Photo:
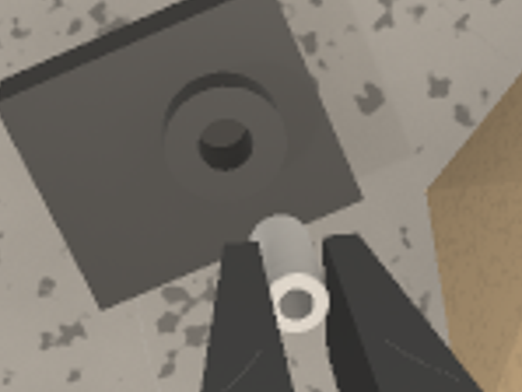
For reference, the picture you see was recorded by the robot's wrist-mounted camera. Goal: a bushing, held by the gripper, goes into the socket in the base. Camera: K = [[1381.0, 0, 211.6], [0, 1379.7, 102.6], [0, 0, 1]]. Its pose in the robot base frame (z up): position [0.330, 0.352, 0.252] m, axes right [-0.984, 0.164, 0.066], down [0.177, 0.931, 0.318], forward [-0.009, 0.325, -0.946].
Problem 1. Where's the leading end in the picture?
(279, 242)
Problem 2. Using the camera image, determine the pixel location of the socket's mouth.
(225, 145)
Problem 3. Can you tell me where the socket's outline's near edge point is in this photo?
(219, 119)
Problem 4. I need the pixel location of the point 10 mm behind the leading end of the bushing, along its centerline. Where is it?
(288, 273)
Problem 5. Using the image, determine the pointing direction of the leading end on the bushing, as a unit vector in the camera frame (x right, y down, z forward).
[-0.07, -0.32, 0.95]
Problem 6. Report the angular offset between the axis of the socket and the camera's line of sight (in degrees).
20.8
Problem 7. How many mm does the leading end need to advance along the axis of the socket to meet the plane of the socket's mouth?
53 mm
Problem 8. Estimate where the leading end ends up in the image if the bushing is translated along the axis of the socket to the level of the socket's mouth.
(246, 119)
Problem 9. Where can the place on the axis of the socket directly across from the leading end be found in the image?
(253, 274)
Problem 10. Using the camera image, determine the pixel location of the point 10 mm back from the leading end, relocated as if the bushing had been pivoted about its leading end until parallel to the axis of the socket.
(288, 273)
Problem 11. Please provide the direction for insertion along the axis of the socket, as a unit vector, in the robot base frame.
[0.00, 0.00, -1.00]
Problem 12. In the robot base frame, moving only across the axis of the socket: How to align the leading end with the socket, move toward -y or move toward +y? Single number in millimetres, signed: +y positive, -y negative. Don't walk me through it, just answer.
4
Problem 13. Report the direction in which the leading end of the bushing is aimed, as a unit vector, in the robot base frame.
[0.00, 0.00, -1.00]
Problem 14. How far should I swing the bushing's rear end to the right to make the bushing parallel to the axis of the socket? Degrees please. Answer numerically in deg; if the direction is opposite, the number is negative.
0.0
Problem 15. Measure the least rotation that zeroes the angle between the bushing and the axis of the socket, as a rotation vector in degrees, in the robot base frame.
[0, 0, 0]
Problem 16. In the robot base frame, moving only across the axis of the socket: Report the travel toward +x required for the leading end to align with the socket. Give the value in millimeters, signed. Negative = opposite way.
4
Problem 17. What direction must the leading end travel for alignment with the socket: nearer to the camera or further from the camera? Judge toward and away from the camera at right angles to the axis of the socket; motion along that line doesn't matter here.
further
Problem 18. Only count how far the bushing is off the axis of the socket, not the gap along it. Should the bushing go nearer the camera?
No
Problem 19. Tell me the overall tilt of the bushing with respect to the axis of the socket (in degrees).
0.0
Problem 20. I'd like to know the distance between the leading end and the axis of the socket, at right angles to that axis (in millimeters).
6
